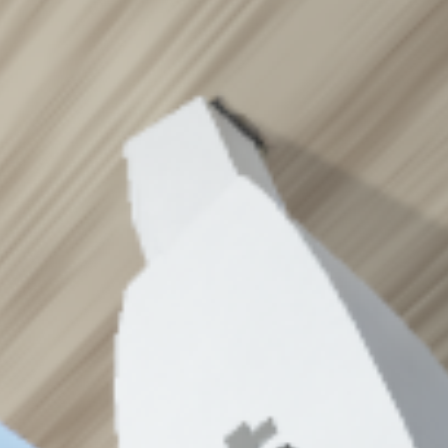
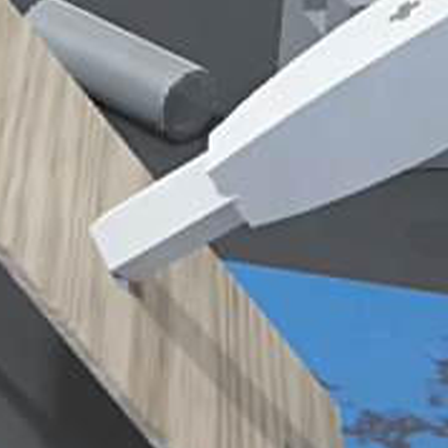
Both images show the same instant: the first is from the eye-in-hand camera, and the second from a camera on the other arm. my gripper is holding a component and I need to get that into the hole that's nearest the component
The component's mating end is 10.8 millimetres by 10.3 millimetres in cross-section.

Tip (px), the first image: [182, 161]
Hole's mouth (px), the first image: [198, 173]
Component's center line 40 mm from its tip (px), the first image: [280, 405]
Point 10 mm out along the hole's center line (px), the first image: [230, 220]
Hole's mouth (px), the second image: [120, 262]
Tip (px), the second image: [113, 249]
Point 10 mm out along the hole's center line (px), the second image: [179, 228]
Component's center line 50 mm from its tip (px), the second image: [421, 67]
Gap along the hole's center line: 0 mm
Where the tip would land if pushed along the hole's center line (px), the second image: [110, 251]
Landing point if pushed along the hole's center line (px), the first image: [181, 159]
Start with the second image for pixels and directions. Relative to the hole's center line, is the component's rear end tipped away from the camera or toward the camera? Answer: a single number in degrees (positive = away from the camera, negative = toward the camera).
-5
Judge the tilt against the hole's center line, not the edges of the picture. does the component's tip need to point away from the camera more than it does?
no
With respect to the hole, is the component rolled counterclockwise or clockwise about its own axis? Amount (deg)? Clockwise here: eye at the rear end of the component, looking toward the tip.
0 deg
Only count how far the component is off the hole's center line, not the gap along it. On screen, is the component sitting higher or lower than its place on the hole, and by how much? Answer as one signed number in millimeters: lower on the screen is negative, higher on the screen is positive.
+2 mm
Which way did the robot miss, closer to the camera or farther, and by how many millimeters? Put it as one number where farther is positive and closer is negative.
-1 mm
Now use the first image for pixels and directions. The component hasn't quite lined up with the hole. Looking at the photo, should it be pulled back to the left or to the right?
It should be pulled back to the right.
